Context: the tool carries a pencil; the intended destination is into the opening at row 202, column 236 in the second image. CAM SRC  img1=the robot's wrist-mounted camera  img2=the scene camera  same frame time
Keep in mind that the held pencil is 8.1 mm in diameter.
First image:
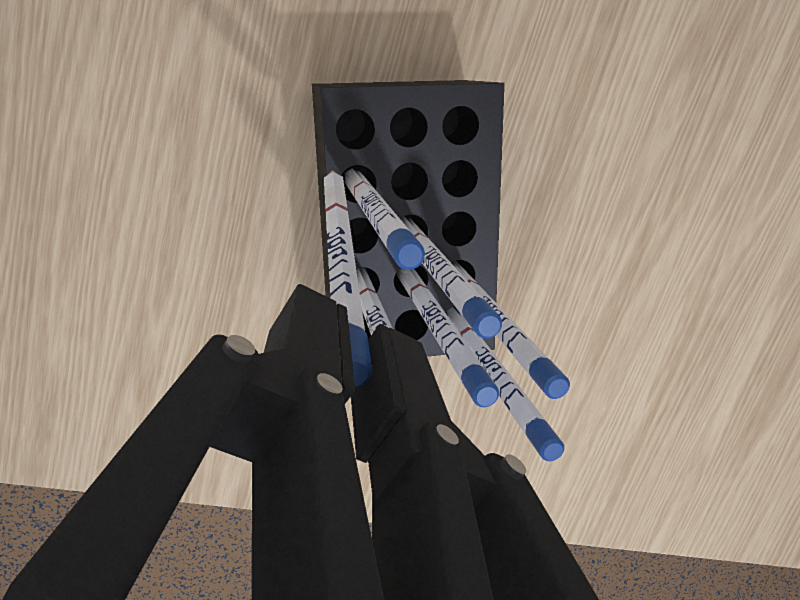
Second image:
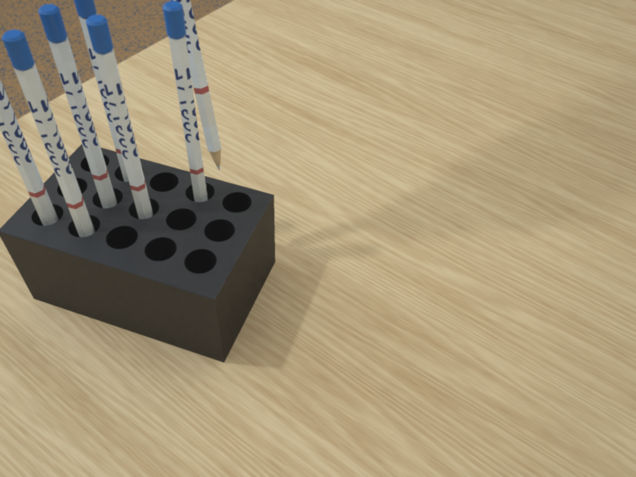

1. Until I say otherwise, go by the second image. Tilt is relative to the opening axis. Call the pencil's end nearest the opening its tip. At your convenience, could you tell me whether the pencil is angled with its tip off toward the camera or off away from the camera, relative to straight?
Toward
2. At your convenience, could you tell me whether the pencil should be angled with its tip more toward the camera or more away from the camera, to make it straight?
Away
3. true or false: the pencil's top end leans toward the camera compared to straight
false
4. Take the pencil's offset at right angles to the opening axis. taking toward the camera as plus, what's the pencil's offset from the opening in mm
-16.5 mm
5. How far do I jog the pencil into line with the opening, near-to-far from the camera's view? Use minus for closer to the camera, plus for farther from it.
-16.5 mm
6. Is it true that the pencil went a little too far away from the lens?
Yes
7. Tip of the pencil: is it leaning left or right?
Right.
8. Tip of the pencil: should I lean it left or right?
Left.
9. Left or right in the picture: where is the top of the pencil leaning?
Left
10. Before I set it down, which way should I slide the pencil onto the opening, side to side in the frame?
Right
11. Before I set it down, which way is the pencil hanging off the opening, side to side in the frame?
Left
